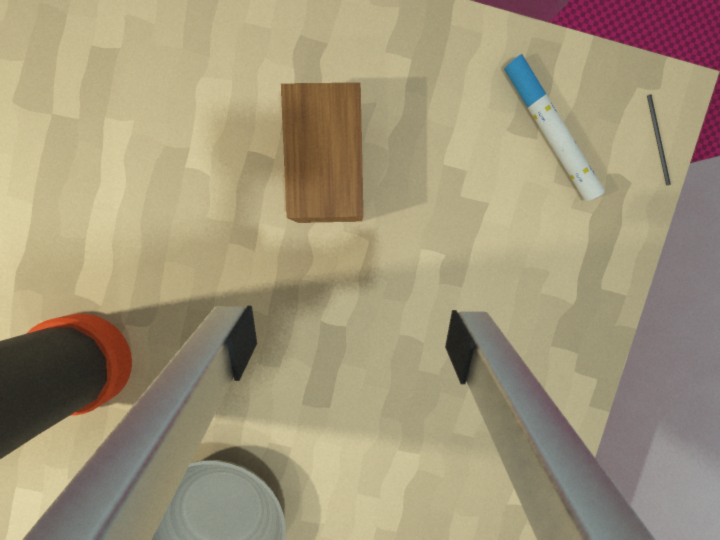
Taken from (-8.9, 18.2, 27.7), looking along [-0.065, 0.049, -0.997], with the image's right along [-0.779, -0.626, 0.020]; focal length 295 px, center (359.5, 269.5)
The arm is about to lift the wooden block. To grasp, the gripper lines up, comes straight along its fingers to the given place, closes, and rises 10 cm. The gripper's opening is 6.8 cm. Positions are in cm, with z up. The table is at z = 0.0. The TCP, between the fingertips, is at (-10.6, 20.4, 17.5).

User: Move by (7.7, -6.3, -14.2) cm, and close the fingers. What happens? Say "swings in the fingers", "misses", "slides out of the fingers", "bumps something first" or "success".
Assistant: success

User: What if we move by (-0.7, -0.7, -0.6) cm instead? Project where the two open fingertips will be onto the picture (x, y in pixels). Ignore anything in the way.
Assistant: (286, 317) and (468, 321)

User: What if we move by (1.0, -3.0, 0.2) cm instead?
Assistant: (282, 240) and (482, 245)

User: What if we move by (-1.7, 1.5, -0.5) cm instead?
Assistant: (270, 379) and (450, 382)

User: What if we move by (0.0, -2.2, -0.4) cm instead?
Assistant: (296, 274) and (484, 278)
